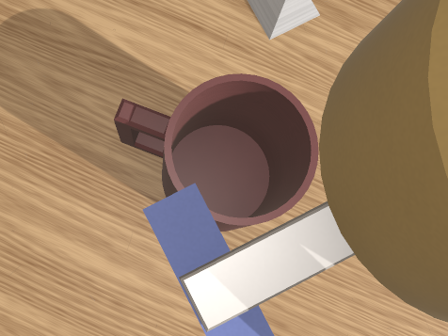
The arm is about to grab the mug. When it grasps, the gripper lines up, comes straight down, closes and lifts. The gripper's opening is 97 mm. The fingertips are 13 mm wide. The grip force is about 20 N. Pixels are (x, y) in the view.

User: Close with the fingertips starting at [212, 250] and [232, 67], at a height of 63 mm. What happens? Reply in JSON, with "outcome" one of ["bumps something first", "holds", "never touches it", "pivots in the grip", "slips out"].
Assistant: {"outcome": "holds"}
